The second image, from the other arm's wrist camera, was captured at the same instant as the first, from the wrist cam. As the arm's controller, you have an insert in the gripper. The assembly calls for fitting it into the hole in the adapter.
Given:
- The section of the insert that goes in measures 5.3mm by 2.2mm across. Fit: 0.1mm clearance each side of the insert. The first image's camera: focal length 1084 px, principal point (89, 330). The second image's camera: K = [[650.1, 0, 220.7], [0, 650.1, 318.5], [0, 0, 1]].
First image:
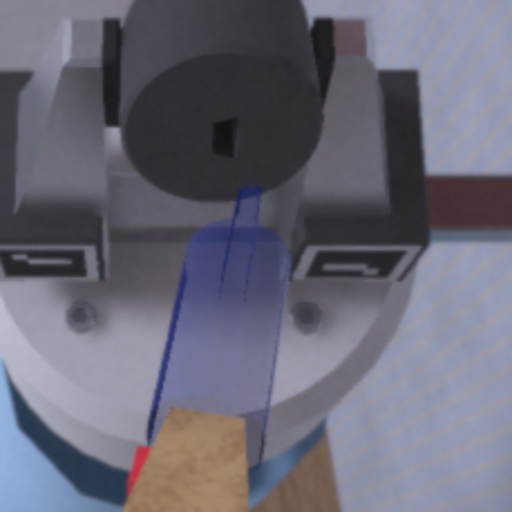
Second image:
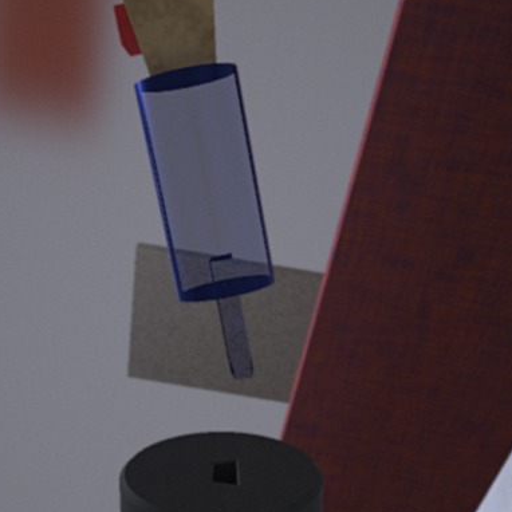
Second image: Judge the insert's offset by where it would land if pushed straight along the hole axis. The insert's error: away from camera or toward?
Away from the camera.
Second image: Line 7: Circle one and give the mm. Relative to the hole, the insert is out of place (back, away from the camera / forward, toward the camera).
Back, away from the camera, 1.1 mm
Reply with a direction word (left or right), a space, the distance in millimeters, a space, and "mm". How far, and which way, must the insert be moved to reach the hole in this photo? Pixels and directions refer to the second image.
left 1.8 mm
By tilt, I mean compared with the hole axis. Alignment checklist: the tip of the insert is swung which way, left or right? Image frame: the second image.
right
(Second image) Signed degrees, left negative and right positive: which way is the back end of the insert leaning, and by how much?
-11°
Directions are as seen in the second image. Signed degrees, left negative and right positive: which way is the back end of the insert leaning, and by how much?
-11°
